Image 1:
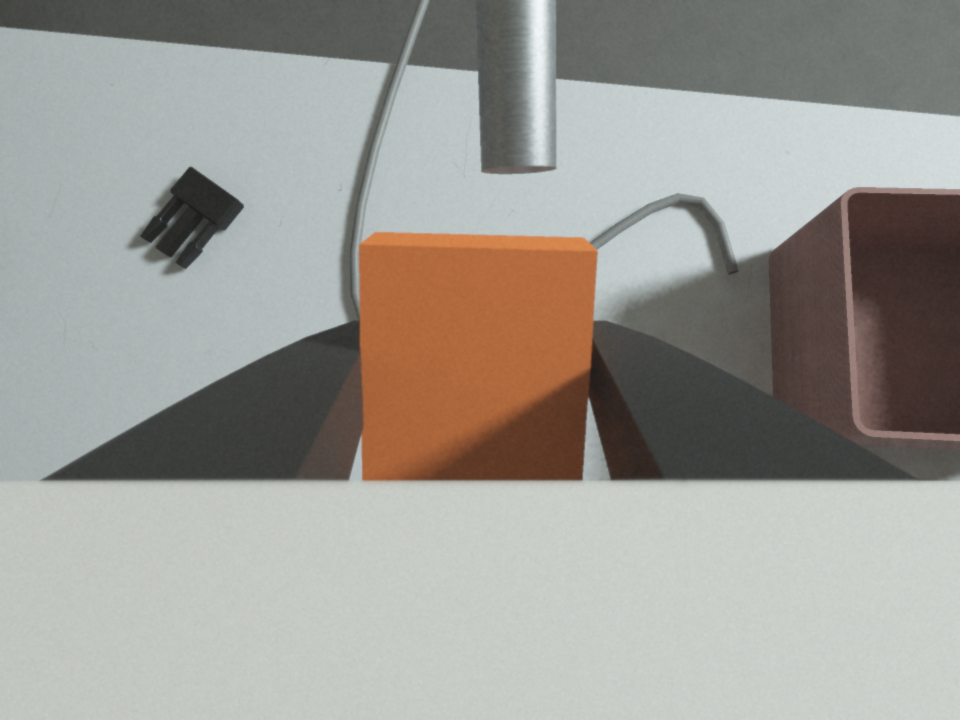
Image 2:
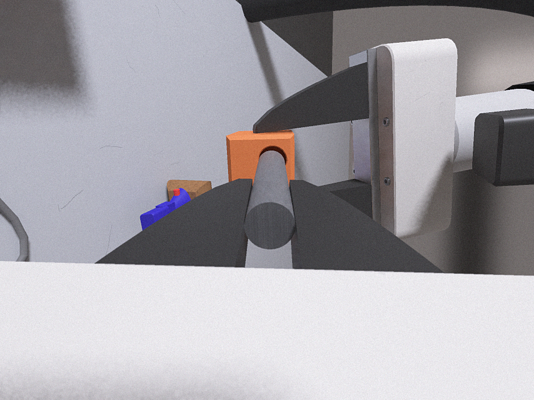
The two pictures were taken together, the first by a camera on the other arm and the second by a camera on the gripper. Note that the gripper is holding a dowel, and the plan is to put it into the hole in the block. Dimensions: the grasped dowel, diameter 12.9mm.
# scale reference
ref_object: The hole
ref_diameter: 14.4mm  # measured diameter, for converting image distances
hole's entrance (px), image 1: (516, 236)
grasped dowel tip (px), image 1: (518, 170)
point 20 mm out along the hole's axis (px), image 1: (521, 114)
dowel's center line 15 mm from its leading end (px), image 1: (516, 75)
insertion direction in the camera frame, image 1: [-0.03, 0.98, 0.20]
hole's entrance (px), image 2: (272, 160)
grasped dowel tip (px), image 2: (271, 163)
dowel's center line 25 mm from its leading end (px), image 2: (271, 176)
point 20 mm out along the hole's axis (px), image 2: (271, 166)
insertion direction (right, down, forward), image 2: [0.04, -0.25, 0.97]
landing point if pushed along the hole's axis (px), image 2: (272, 160)
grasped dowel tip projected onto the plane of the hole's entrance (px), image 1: (516, 236)
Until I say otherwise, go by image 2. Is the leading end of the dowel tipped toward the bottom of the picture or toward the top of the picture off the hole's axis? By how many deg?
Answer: up, 3°
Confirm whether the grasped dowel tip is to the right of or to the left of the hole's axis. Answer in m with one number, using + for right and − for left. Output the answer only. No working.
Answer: -0.0002
